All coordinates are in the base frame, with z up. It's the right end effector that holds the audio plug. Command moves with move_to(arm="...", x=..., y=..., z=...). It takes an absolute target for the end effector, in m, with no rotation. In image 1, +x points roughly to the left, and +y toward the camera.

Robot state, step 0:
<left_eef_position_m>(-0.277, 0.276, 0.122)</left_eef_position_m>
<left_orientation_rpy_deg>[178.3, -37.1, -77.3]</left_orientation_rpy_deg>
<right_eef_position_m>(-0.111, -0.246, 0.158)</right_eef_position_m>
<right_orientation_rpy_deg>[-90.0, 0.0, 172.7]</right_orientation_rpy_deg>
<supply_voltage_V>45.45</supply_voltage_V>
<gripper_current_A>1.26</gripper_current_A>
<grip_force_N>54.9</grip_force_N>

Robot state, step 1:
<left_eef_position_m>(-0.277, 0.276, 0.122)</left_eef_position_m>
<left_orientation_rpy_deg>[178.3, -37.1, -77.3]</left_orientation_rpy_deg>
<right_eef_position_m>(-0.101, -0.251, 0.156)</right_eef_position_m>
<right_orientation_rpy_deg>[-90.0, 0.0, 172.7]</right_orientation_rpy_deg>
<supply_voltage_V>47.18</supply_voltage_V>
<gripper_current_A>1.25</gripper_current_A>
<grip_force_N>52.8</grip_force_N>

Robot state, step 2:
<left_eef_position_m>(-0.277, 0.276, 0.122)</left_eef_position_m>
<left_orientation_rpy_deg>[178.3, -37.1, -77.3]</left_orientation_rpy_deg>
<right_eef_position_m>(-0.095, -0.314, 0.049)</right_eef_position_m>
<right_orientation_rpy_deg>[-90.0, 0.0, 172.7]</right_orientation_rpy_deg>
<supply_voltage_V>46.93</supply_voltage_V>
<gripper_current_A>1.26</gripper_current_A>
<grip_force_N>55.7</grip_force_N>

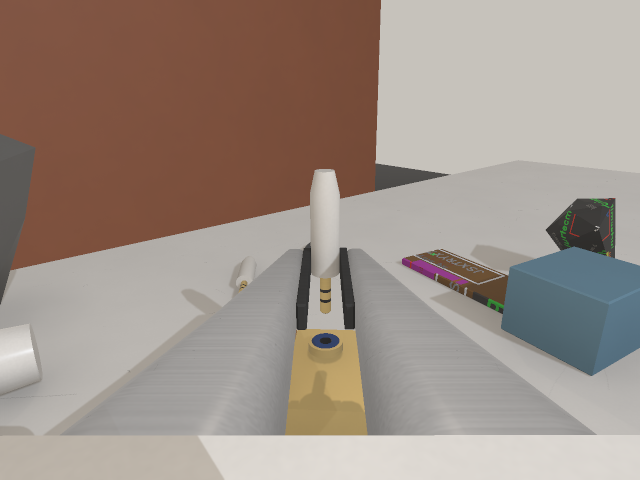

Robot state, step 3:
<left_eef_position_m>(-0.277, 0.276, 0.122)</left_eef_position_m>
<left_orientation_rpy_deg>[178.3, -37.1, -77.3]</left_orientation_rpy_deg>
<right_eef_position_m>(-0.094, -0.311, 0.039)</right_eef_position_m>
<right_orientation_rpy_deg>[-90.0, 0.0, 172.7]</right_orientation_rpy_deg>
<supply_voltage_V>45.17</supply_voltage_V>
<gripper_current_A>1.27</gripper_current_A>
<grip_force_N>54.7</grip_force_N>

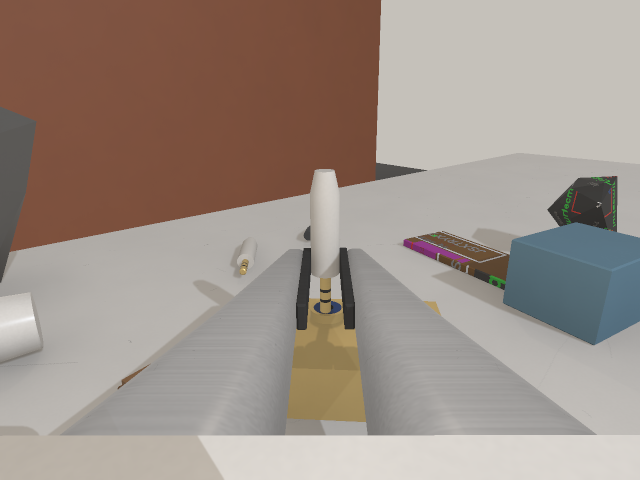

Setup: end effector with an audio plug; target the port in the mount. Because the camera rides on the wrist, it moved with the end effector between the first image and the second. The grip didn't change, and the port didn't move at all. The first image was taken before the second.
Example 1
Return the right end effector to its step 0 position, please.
move_to(arm="right", x=-0.111, y=-0.246, z=0.158)
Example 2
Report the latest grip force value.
54.7 N
